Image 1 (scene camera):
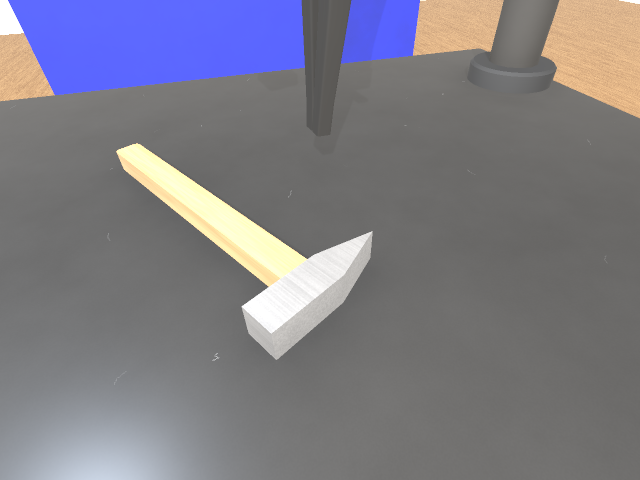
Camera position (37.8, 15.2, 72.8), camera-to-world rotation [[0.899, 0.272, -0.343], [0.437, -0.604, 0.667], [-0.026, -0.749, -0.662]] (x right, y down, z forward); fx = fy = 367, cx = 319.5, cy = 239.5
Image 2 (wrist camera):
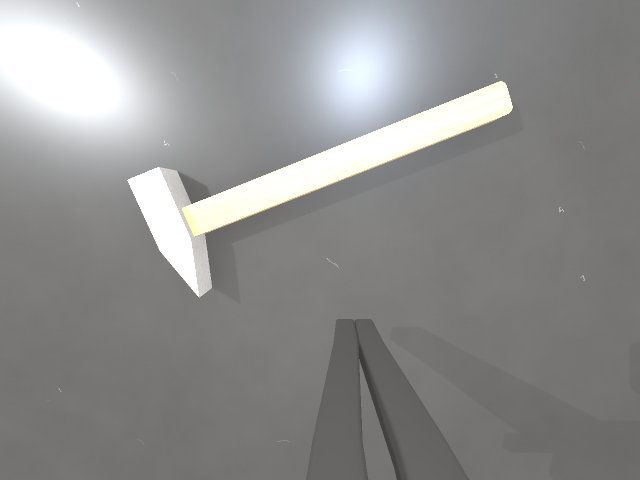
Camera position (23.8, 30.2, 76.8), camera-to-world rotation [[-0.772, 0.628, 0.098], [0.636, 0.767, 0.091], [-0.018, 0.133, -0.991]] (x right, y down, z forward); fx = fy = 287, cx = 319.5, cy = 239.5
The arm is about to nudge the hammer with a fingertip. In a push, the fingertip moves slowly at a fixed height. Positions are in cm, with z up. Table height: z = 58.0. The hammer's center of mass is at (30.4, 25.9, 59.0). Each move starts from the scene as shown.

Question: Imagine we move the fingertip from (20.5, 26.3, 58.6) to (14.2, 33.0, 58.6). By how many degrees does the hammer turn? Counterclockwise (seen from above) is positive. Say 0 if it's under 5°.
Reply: -9

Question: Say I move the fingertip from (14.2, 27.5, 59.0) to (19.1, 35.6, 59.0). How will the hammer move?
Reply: It slides, and turns clockwise by about 25° (seen from above).

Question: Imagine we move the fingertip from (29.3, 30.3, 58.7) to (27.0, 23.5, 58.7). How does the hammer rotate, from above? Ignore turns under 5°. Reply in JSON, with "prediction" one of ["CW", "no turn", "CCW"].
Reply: {"prediction": "CCW"}
